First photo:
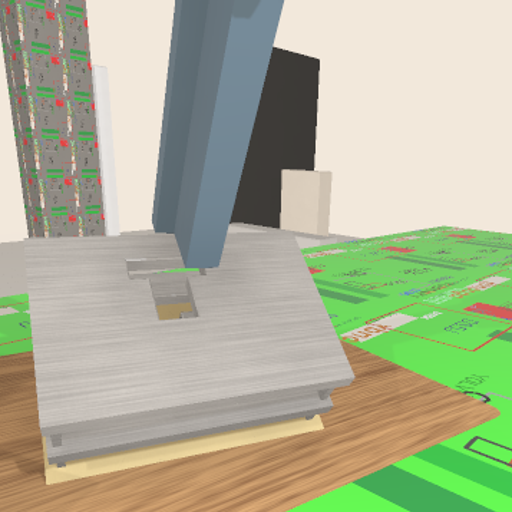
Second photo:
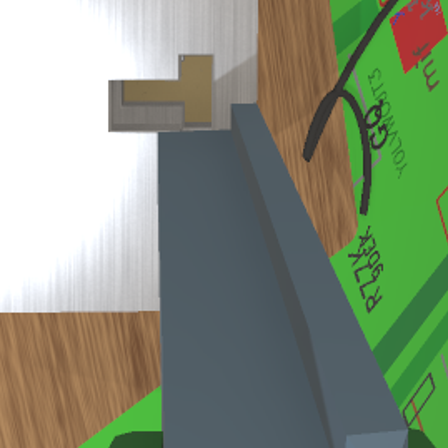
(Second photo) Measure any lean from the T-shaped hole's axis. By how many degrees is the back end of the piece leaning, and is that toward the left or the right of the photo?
6°, toward the right.
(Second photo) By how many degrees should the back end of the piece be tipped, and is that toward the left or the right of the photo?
6°, toward the left.
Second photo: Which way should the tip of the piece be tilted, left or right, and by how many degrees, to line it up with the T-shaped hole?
Right, 6 degrees
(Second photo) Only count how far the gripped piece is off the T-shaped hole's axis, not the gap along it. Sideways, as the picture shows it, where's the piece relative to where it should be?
Too far right
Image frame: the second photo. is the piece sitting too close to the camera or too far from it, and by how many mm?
too far from the camera, 8.7 mm
